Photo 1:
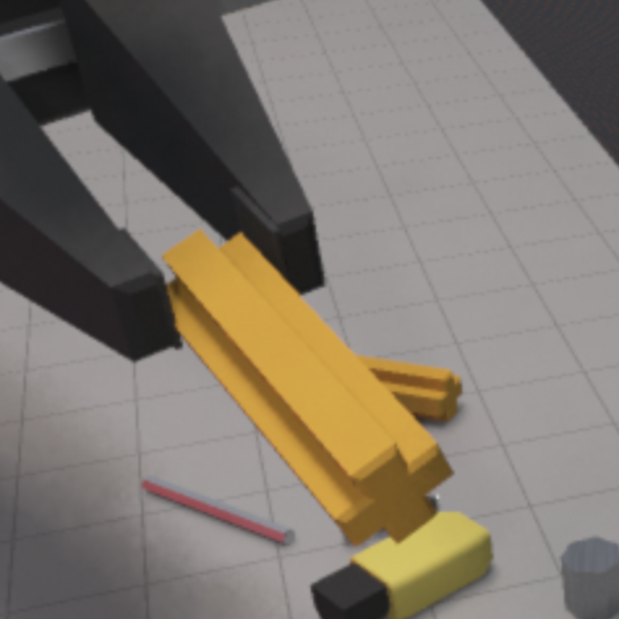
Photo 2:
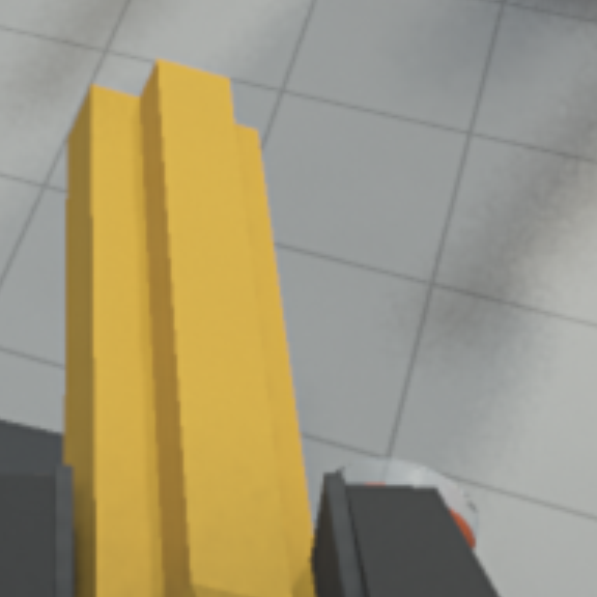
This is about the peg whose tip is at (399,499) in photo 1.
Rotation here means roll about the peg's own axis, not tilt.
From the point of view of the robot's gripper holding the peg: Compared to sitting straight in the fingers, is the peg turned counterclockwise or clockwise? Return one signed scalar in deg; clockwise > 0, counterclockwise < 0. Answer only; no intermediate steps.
17
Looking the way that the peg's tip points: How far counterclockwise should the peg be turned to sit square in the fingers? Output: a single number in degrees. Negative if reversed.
17
